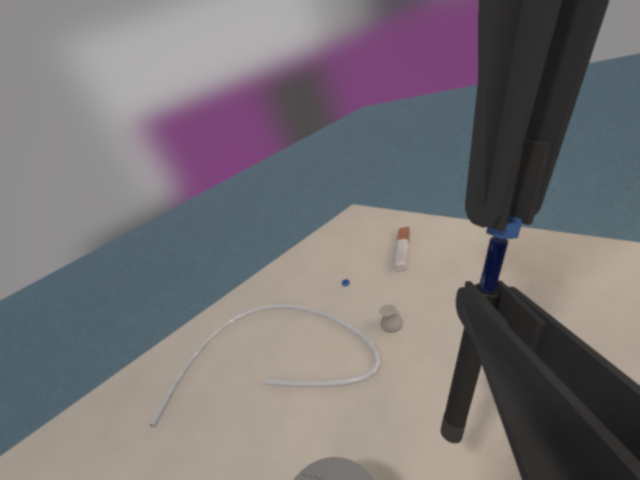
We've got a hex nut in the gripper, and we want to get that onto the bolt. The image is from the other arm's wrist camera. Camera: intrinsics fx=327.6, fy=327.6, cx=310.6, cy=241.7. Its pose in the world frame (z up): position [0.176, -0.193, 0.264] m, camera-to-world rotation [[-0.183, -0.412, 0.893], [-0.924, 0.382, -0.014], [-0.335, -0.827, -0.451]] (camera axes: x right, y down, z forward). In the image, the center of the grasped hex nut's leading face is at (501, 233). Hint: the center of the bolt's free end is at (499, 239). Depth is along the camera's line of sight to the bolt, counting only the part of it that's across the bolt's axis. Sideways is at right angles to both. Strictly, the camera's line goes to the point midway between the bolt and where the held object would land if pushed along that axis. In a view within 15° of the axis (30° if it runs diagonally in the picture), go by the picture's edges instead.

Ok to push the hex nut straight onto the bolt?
Yes. It's lined up and straight, so push it straight on.
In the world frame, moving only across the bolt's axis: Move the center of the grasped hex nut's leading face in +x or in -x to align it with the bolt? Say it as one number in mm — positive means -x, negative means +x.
0
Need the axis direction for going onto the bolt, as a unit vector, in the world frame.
[0.00, 0.32, -0.95]
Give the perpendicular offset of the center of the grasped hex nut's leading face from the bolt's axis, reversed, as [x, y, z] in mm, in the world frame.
[0.3, 0.0, 0.0]
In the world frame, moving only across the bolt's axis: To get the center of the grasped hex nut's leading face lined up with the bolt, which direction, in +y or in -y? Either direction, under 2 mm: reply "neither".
neither
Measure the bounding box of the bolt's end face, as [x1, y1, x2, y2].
[490, 236, 508, 243]
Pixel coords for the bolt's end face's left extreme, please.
(490, 237)
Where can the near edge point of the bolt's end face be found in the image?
(498, 242)
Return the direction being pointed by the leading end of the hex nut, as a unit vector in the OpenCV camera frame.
[0.01, 0.90, 0.43]
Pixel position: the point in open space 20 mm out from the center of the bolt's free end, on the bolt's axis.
(513, 183)
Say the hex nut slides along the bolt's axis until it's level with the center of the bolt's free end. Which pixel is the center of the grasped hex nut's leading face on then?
(500, 239)
